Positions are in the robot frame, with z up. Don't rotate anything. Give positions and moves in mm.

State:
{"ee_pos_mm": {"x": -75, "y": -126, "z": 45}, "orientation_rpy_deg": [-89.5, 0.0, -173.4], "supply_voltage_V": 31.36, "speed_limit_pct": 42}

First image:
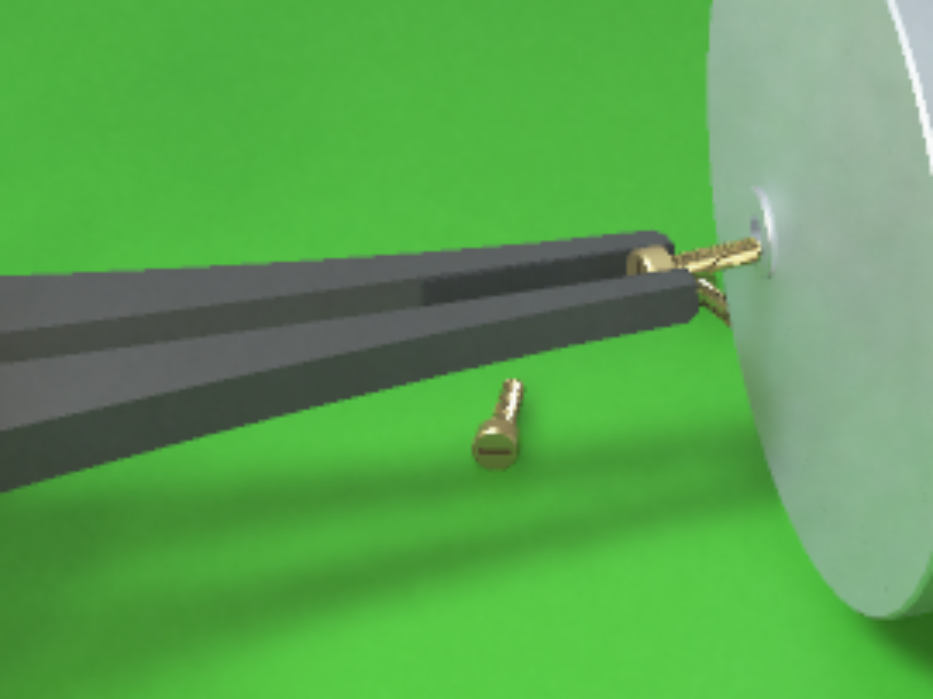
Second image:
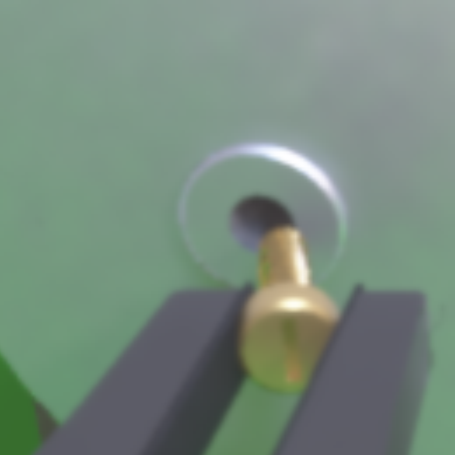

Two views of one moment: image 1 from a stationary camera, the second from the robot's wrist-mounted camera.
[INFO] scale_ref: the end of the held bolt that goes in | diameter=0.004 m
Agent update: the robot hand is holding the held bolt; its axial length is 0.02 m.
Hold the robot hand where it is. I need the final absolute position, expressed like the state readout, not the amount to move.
{"x": -75, "y": -126, "z": 45}
